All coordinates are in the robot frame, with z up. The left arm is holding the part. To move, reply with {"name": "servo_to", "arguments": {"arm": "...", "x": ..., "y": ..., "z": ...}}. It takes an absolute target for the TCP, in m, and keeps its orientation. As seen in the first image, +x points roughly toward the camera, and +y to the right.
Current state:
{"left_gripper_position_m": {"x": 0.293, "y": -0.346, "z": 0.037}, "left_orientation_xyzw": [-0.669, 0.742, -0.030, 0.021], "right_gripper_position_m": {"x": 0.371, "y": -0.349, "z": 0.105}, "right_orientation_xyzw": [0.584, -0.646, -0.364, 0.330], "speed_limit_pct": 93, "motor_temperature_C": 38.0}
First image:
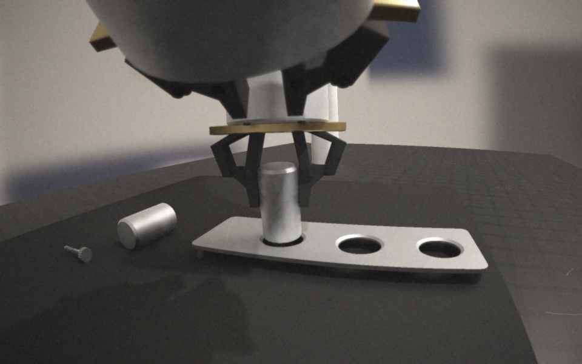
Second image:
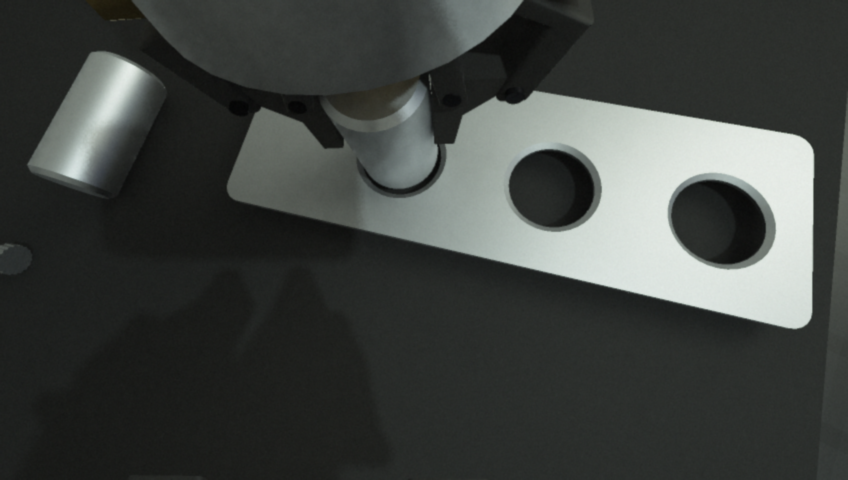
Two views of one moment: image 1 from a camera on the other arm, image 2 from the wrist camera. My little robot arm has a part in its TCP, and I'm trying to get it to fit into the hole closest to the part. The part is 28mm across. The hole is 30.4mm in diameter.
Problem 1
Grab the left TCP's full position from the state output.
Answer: {"x": 0.293, "y": -0.346, "z": 0.037}
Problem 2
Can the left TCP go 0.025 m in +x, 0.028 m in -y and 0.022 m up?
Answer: {"name": "servo_to", "arguments": {"arm": "left", "x": 0.318, "y": -0.374, "z": 0.059}}
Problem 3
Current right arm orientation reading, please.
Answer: [0.584, -0.646, -0.364, 0.330]
